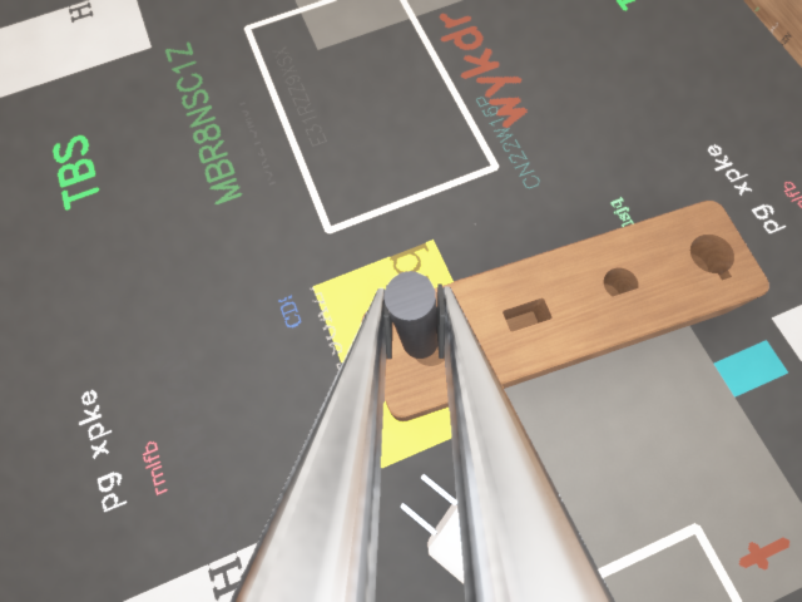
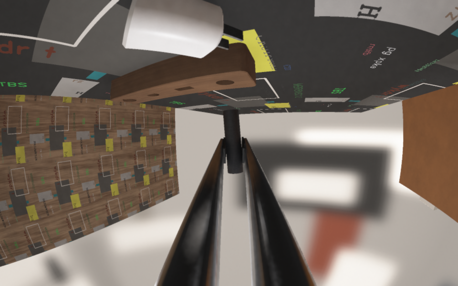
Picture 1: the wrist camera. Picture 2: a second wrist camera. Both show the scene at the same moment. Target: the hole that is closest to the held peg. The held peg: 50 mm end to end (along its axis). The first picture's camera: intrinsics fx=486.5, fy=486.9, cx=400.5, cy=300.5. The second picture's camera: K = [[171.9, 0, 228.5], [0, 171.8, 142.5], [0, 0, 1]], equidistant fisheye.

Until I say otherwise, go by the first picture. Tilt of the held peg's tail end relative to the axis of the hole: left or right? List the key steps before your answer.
Tip at x=420, y=340
30 mm back along its center line: x=414, y=317
If it were straight, that would be at x=420, y=315
The difference has a component of 6.1 px left
At about 3.52 px/mm, that's 6.1 / 3.52 = 1.7 mm
Its tail end leans asin(1.7 / 30) = 3° that way, so its tip points right
So: left
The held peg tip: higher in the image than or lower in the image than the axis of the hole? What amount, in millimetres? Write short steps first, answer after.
Tip at x=420, y=340, hole at x=430, y=346
Gap along the axis ≈ 24.6 mm
Pushed straight in, it lands at x=419, y=355
Its miss has a component of 8.9 px down in the image
Scale that way ≈ 2.51 px/mm
Offset = 8.9 / 2.51 = 3.5 mm
So: lower, 3.5 mm
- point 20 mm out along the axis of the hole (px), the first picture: x=432, y=333
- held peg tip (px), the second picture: x=230, y=110
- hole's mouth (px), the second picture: x=225, y=82
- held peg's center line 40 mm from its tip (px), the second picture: x=234, y=160
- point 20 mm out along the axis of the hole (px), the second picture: x=225, y=105
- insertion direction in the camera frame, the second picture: [-0.02, -1.00, -0.07]
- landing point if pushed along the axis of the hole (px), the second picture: x=230, y=81
